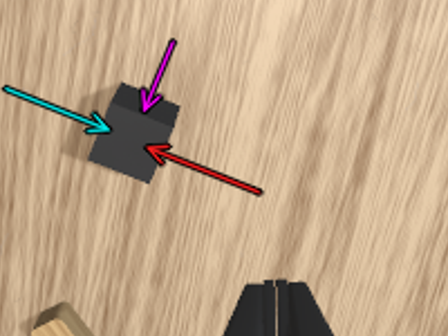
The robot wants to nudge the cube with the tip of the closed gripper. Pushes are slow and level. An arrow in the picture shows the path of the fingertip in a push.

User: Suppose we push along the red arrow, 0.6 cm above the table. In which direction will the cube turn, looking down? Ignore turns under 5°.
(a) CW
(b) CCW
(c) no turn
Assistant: a
